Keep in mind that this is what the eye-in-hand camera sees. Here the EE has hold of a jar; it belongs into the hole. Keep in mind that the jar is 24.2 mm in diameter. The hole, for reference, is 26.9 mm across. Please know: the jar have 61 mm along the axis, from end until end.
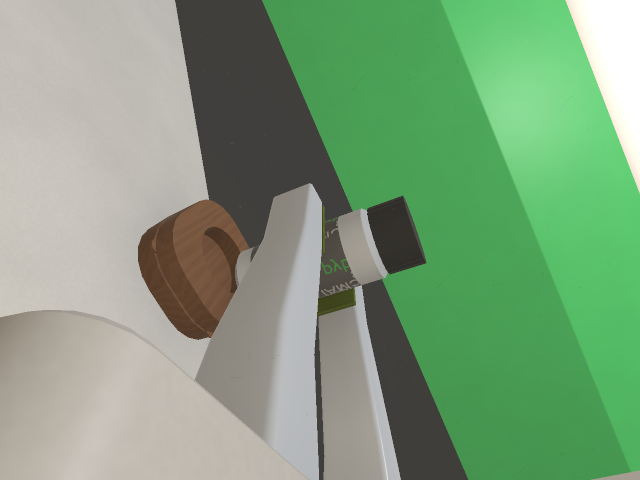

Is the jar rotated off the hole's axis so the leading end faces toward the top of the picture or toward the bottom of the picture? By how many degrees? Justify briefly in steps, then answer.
Leading end at (250, 284)
50 mm back along its center line: (382, 239)
If it were straight, that would be at (378, 232)
The difference has a component of 8.9 px toward the bottom of the picture
At about 3.06 px/mm, that's 8.9 / 3.06 = 2.9 mm
Its back end leans asin(2.9 / 50) = 3° that way, so its leading end points toward the top of the picture
Answer: up, 3°
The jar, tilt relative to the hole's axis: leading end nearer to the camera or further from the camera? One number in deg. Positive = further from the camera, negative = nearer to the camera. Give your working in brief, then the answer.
If it were straight, the jar would be seen about 62° from end-on
It's seen about 64° from end-on
Its back end leans 64 - 62 = 2° further from the camera, so its leading end points nearer to the camera
Answer: -2
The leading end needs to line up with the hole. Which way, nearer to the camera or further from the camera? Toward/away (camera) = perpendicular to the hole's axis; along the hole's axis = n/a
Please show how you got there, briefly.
Leading end at (250, 284), hole at (225, 259)
Gap along the axis ≈ 8.8 mm
Pushed straight in, it lands at (230, 292)
Its miss has a component of 8.4 px nearer to the camera
Scale that way ≈ 1.38 px/mm
Offset = 8.4 / 1.38 = 6.1 mm
Answer: further
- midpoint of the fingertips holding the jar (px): (320, 239)
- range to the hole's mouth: 16.2 cm
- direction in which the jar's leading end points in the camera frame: [-0.91, 0.32, 0.26]
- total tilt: 4°
